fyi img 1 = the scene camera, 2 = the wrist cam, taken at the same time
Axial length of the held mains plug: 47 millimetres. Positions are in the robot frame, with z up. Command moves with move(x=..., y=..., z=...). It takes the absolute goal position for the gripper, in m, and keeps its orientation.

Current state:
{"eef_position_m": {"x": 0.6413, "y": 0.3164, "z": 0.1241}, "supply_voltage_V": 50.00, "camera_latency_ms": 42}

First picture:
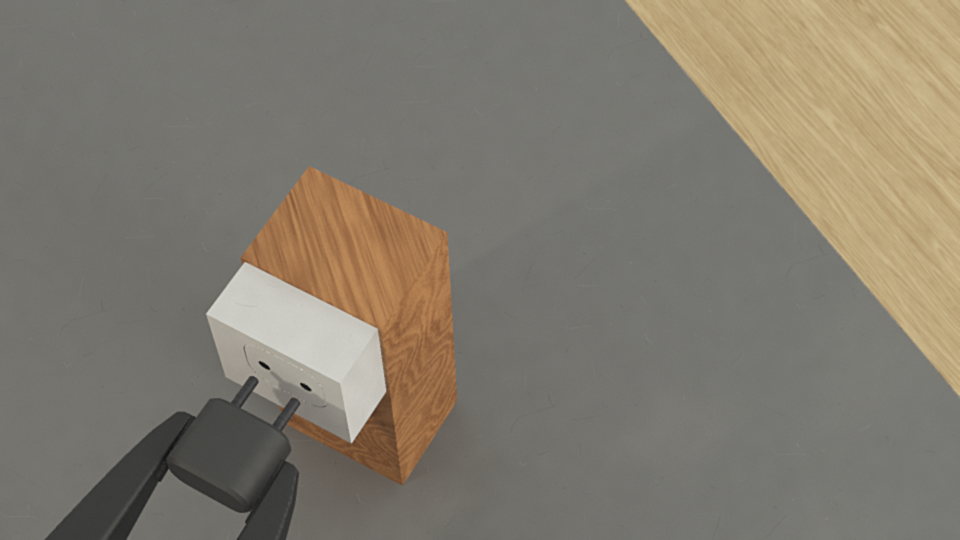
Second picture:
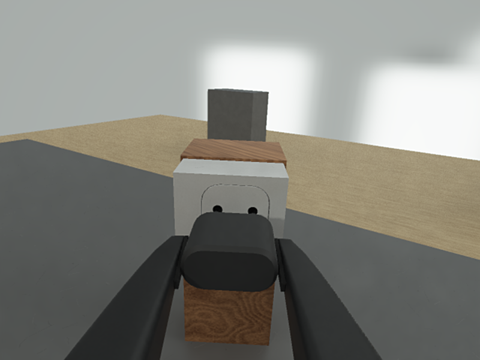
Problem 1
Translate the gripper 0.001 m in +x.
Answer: move(x=0.6423, y=0.3164, z=0.1241)
